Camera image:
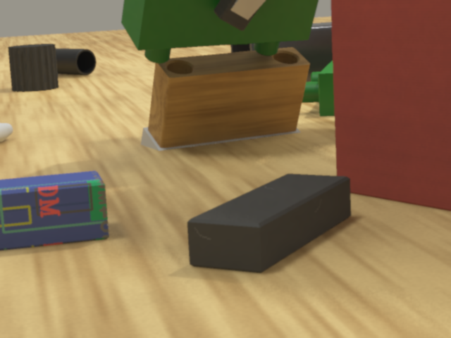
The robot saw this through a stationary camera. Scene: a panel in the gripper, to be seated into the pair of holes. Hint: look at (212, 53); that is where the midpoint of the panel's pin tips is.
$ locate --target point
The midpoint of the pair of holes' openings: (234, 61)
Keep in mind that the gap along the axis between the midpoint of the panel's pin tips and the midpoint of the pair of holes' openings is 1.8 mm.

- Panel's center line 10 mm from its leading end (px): (217, 27)
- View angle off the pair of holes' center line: 63°
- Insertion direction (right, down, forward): [-0.14, 0.83, 0.54]
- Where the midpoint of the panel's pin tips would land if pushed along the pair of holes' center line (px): (211, 58)

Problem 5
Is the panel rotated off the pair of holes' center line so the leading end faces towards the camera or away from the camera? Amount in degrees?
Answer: Away, 4°

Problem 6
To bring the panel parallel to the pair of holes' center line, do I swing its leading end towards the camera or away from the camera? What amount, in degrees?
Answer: Towards, 4°

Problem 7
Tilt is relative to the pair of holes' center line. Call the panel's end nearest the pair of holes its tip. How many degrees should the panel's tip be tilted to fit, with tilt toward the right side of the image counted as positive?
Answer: 2°

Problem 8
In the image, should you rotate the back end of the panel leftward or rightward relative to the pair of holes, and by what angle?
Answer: Leftward, 2°

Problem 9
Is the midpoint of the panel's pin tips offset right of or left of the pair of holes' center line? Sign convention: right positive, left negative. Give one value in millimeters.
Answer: -7.5

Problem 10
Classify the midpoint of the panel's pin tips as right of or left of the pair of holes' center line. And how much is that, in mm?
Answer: Left, 7.5 mm

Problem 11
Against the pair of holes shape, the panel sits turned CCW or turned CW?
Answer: CW

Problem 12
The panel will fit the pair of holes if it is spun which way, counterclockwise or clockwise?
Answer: counterclockwise
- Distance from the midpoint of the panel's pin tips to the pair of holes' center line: 7.5 mm
